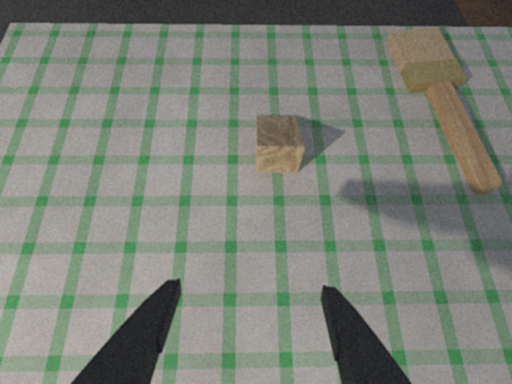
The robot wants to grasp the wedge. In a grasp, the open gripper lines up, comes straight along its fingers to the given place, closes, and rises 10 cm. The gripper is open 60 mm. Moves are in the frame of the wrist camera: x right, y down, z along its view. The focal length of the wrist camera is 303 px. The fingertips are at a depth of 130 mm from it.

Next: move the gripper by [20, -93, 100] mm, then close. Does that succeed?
No

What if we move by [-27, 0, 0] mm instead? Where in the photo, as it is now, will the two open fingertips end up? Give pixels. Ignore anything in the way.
[119, 285] and [259, 291]

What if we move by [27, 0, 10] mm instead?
[246, 278] and [376, 284]

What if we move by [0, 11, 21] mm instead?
[191, 295] and [312, 300]

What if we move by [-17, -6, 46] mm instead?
[171, 249] and [275, 254]

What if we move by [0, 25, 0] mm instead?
[181, 343] and [321, 349]
